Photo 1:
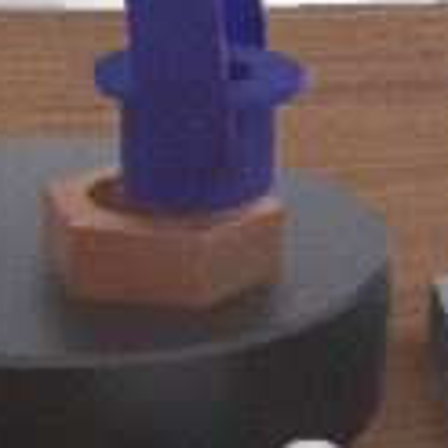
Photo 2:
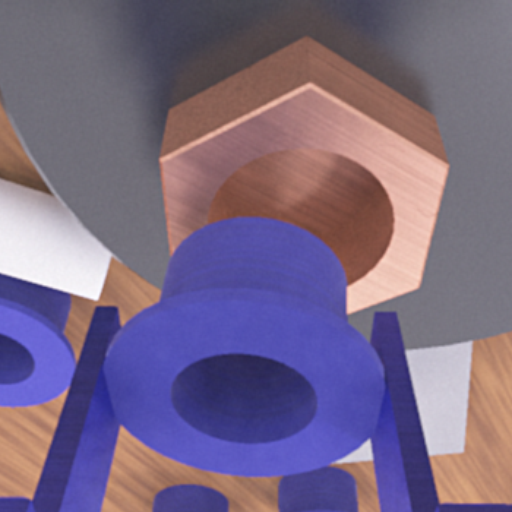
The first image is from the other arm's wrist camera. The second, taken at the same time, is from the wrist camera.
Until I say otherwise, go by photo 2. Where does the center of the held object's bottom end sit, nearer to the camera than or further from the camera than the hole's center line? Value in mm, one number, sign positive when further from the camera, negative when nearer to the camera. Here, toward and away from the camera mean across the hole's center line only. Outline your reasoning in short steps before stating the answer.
Photo 2: leading end at (256, 290), hole at (300, 230)
Photo 1: leading end at (196, 182), hole at (162, 193)
Let g be the gap along the axis, d the offset away from photo 2's camera, and s the offset to the right in photo 2
s ≈ -6.5 mm
In photo 2 it looks 8.4 mm out along the axis: 0.63 g + 0.78 d + 0.04 s = 8.4
In photo 1 it looks 2.1 mm out along the axis: 0.95 g - 0.06 d + 0.32 s = 2.1
Solving: g = 4.9 mm, d = 7.2 mm
Answer: 7.2
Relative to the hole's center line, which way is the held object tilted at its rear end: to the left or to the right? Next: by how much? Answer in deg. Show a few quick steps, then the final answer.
Leading end at (256, 290)
20 mm back along its center line: (244, 397)
If it were straight, that would be at (253, 397)
The difference has a component of 8.7 px to the left
At about 7.78 px/mm, that's 8.7 / 7.78 = 1.1 mm
Its rear end leans asin(1.1 / 20) = 3° that way, so its leading end points to the right
Answer: 3 deg left
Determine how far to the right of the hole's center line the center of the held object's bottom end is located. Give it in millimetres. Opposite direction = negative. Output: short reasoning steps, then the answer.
Leading end at (256, 290), hole at (300, 230)
Gap along the axis ≈ 4.9 mm
Pushed straight in, it lands at (256, 268)
Its miss has a component of 44.0 px to the left
Scale that way ≈ 6.73 px/mm
Offset = 44.0 / 6.73 = 6.5 mm
Answer: -6.5
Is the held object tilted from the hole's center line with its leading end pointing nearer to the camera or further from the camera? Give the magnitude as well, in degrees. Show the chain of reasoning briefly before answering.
If it were straight, the held object would be seen about 44° from end-on
It's seen about 44° from end-on
Its rear end leans 44 - 44 = 0°
Answer: 0 deg
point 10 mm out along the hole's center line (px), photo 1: (164, 140)
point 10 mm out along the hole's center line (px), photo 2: (302, 277)
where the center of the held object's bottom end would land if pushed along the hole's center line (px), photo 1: (195, 208)
